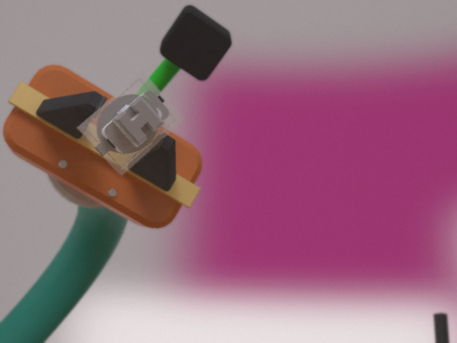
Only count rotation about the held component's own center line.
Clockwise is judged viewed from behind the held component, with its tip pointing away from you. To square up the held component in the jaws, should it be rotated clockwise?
yes
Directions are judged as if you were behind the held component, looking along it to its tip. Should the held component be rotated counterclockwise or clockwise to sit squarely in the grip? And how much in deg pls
clockwise, 17.2°
